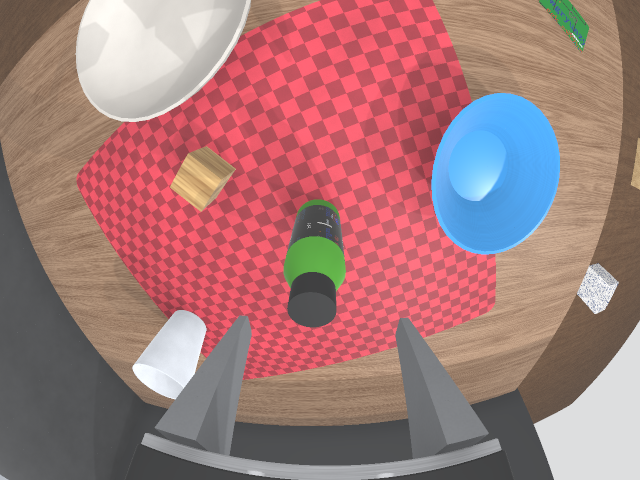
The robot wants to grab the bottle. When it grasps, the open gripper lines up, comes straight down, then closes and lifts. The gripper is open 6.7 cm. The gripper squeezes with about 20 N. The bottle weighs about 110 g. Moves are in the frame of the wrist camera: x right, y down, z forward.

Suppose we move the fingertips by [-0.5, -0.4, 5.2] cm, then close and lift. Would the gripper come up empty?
No.
